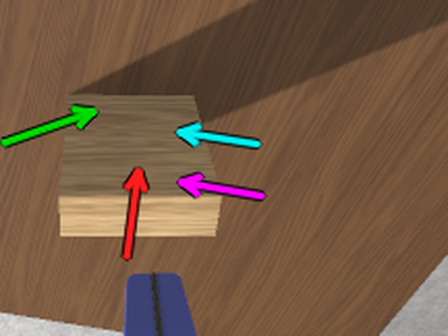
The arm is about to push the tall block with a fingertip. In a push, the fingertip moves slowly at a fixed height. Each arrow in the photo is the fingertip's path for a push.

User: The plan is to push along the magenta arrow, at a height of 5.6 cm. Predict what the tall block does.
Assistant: It slides along with almost no turn.
